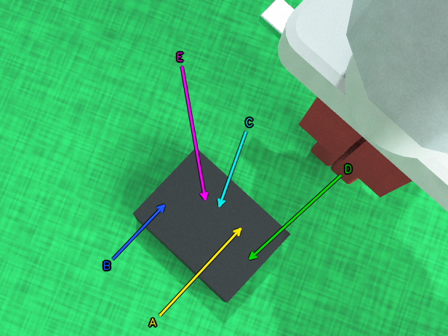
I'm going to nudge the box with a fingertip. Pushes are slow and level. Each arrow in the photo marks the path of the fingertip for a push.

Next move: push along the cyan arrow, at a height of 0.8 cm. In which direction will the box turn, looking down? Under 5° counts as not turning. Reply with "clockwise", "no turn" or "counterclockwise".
no turn
